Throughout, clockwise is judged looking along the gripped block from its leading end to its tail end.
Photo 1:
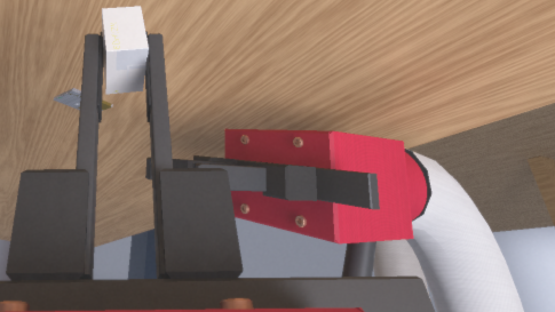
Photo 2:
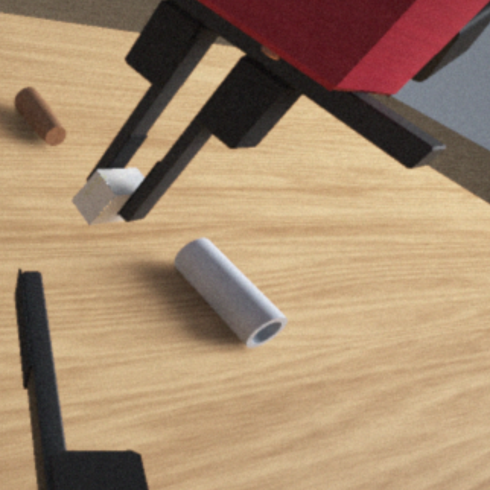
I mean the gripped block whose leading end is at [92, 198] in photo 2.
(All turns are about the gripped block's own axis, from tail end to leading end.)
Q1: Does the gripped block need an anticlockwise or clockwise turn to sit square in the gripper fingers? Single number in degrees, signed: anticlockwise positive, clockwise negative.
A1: 6
